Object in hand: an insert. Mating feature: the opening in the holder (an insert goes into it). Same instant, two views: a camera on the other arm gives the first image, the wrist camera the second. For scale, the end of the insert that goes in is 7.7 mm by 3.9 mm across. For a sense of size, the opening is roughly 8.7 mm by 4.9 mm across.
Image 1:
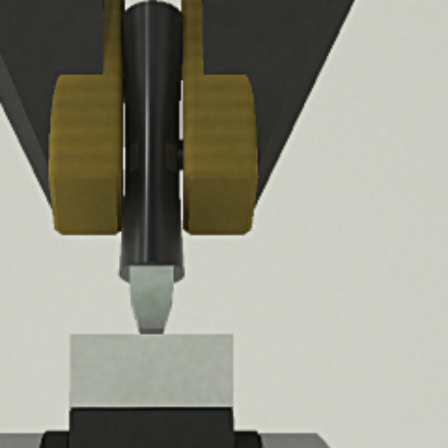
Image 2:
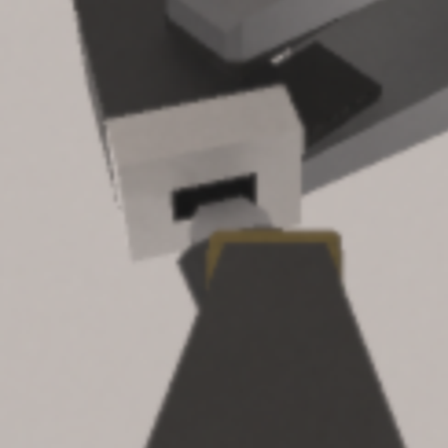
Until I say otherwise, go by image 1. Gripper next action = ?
It's lined up and straight, so guide it straight in.
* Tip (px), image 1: [151, 332]
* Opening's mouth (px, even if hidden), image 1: [151, 349]
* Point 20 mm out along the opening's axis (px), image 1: [151, 141]
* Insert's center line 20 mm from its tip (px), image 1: [152, 124]
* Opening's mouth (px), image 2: [214, 197]
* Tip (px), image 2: [221, 209]
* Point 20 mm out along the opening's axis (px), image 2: [270, 363]
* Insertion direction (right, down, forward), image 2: [-0.28, -0.70, 0.66]
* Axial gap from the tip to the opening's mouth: 1.6 mm
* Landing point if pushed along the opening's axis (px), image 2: [217, 197]
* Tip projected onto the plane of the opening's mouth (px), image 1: [151, 349]
